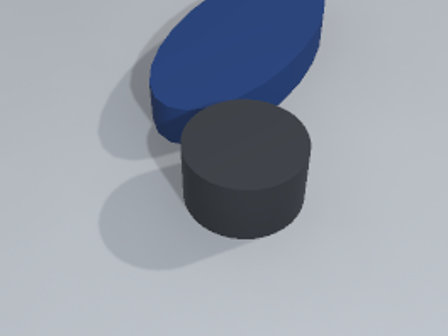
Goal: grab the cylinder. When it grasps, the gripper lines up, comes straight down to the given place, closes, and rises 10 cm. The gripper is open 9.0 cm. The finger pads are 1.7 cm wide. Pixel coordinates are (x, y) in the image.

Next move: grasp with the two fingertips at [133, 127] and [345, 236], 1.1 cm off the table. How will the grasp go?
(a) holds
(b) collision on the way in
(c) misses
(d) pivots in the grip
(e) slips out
a
